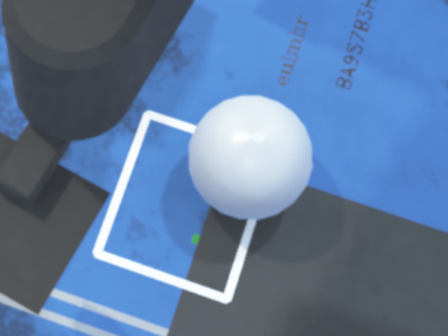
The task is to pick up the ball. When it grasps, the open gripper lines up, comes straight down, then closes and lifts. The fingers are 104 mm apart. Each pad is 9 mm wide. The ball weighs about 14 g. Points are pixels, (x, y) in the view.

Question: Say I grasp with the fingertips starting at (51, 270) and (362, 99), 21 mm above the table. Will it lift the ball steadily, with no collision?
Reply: Yes.
